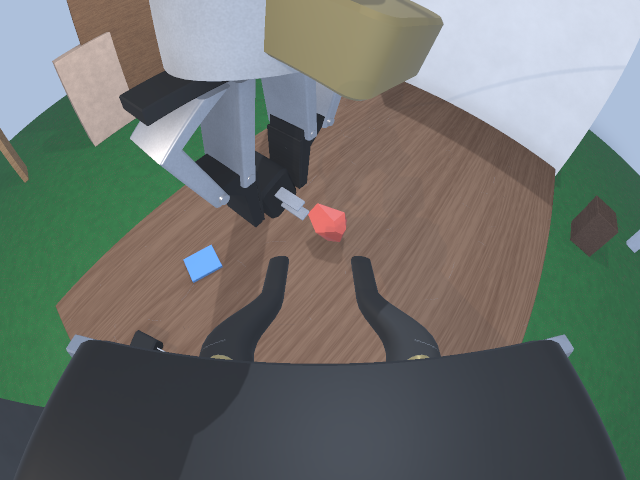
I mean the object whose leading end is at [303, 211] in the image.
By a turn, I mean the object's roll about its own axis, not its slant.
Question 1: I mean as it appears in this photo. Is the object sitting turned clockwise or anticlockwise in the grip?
Anticlockwise
